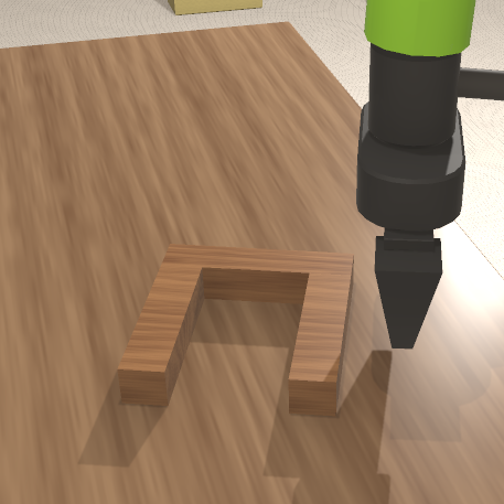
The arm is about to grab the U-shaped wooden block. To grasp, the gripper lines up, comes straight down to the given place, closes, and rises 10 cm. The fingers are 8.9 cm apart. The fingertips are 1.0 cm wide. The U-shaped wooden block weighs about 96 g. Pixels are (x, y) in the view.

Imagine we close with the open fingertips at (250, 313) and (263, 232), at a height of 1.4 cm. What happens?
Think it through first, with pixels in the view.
Way in: clear.
The fingers overlap it by 0.8 cm from their tips.
Width at the pads: 2.4 cm
Once gripped, the pads press on it head-on.
Weight: about 96 g
Center of mass: (249, 312), 4.0 cm horizontally from the middle of where it's gripped
The pads can hold that.
Answer: It's held firmly, and lifts cleanly.
